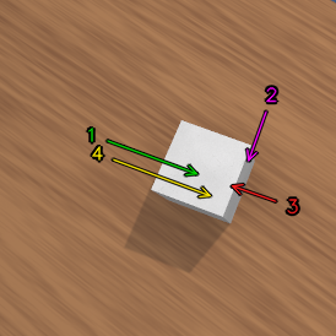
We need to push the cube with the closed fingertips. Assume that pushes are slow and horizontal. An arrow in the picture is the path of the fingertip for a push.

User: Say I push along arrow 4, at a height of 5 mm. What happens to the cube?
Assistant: It slides, and turns counterclockwise by about 70° (seen from above).
